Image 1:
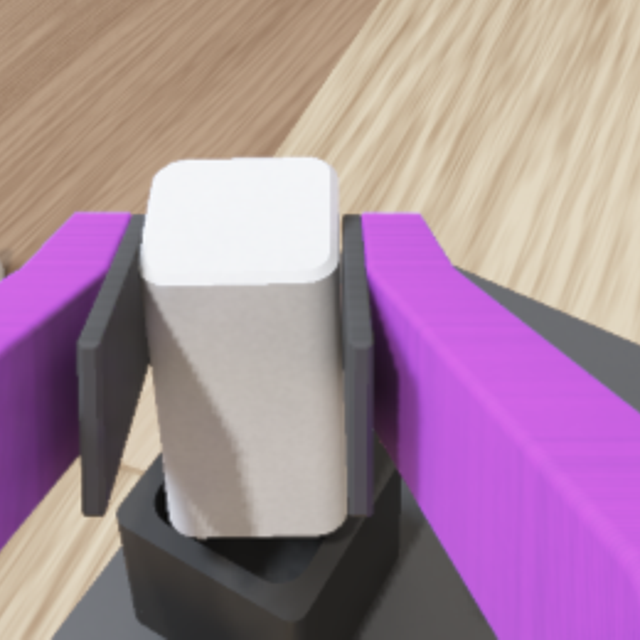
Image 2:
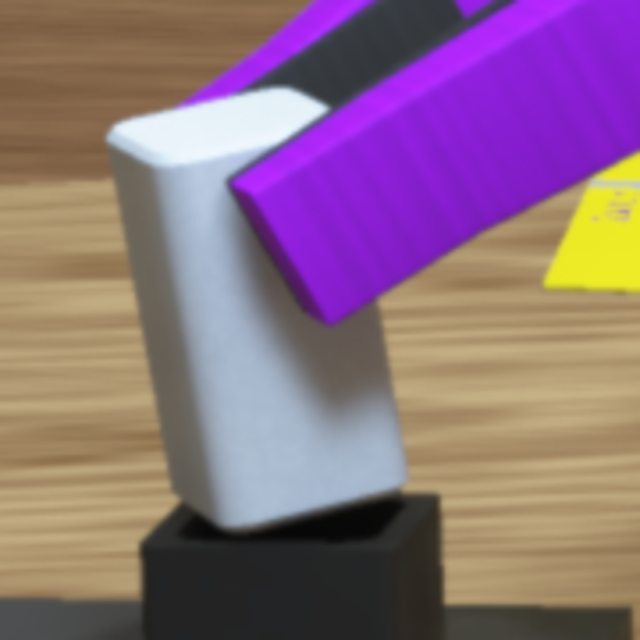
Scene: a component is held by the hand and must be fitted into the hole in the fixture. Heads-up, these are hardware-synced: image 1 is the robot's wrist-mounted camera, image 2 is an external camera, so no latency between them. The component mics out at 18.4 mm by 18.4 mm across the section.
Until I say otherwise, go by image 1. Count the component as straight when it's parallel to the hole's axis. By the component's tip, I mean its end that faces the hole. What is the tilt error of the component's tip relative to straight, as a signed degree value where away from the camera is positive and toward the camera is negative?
-8°

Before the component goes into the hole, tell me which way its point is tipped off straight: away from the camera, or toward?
Toward

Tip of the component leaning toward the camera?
Yes

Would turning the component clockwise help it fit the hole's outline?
Yes.
